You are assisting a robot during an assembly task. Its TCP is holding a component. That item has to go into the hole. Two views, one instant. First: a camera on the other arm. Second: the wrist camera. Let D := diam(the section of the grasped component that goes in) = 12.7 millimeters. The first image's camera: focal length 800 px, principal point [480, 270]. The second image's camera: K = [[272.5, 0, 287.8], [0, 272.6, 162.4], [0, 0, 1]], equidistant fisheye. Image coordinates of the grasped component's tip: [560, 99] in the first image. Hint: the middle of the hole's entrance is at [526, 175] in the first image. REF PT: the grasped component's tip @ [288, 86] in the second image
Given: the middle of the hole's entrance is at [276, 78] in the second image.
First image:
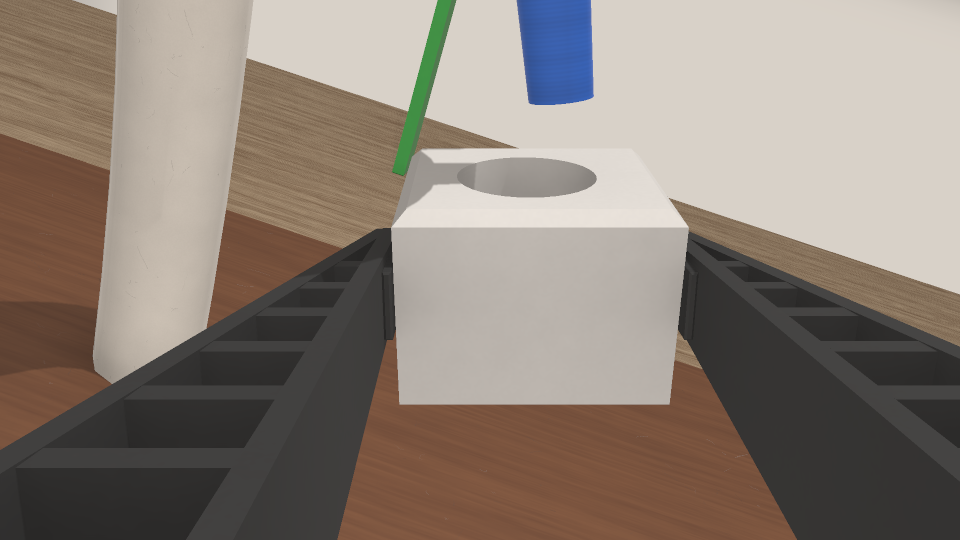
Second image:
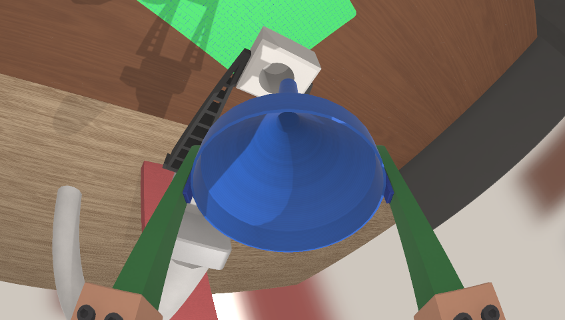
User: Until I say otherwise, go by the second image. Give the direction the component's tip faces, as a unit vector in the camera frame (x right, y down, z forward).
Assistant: [0.00, -0.62, 0.78]
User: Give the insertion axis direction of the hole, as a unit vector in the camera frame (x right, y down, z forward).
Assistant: [-0.07, -0.70, 0.71]
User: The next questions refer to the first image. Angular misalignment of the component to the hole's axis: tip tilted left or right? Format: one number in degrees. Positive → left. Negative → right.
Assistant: -6.4
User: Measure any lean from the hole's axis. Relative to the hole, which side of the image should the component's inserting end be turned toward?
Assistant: Left
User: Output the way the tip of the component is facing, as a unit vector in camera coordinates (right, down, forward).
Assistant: [0.11, 0.93, 0.34]
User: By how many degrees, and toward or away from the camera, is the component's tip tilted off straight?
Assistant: 2.8 degrees, toward the camera.
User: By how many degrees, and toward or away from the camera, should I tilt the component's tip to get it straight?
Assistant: 2.8 degrees, away from the camera.
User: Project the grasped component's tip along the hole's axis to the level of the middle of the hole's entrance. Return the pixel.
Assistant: [558, 169]
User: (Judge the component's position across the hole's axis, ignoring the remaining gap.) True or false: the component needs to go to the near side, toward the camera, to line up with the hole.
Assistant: True
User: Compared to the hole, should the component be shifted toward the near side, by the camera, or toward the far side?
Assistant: Toward the near side, 4 mm.
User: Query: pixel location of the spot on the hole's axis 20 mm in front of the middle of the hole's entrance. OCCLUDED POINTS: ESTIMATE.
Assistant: [529, 45]
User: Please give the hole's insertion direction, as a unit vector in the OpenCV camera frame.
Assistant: [0.00, 0.92, 0.40]
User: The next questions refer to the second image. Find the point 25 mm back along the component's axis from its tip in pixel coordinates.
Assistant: [288, 105]
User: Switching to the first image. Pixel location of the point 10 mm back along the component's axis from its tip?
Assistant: [556, 33]
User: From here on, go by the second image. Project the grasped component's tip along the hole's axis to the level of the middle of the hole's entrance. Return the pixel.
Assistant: [287, 77]
